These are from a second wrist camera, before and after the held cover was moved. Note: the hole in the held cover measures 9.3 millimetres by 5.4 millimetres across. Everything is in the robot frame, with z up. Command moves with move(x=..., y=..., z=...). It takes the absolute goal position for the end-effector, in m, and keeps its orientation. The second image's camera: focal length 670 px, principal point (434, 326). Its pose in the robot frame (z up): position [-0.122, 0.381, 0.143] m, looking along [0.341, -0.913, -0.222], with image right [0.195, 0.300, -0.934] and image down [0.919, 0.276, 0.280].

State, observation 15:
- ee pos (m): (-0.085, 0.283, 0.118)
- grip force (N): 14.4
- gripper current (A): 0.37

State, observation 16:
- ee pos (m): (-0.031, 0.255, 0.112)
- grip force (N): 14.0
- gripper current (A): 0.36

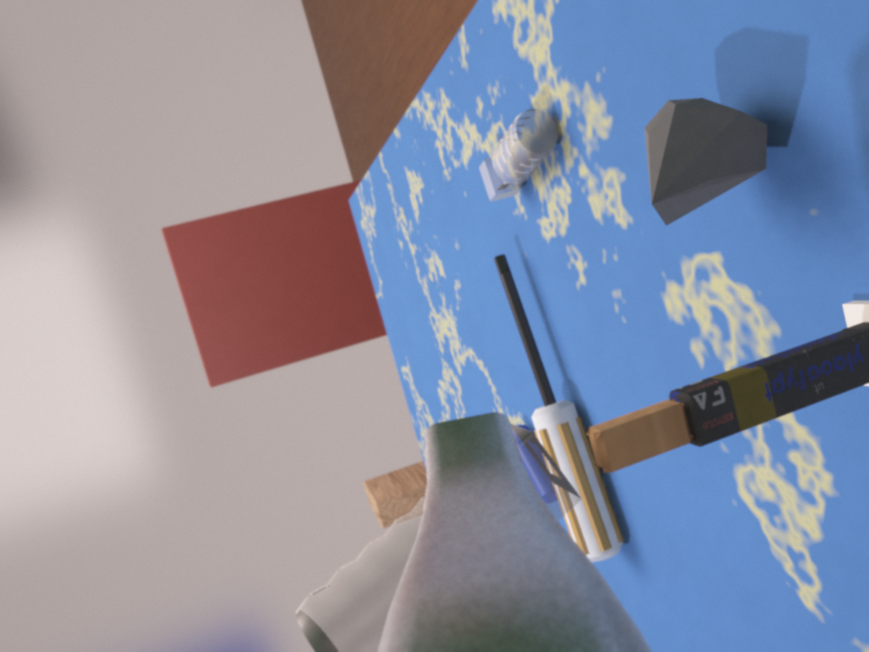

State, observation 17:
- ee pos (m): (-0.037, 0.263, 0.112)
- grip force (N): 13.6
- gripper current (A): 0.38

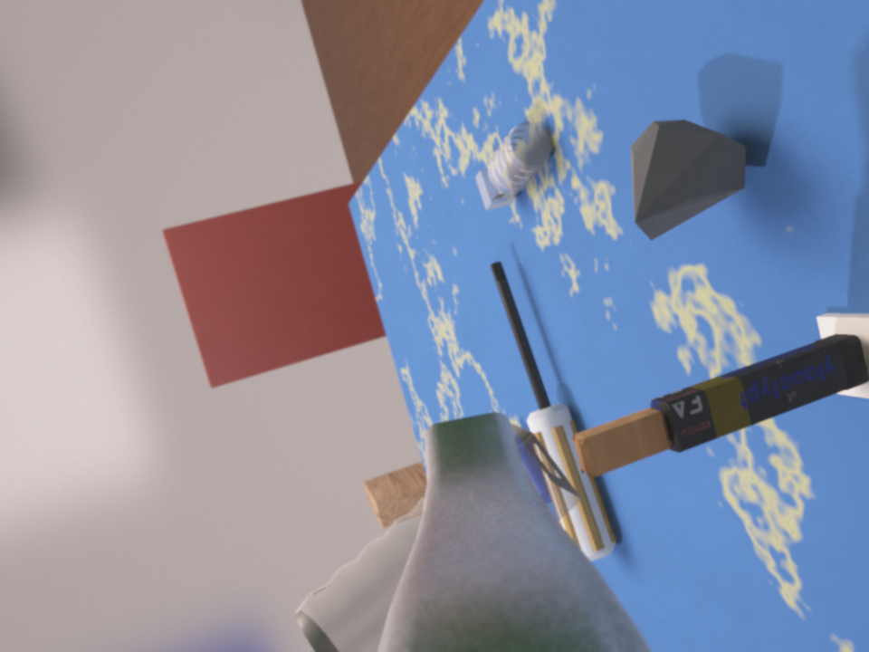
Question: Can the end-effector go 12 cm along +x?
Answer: move(x=0.083, y=0.263, z=0.112)

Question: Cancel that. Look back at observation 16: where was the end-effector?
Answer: (-0.031, 0.255, 0.112)

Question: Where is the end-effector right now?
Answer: (-0.037, 0.263, 0.112)
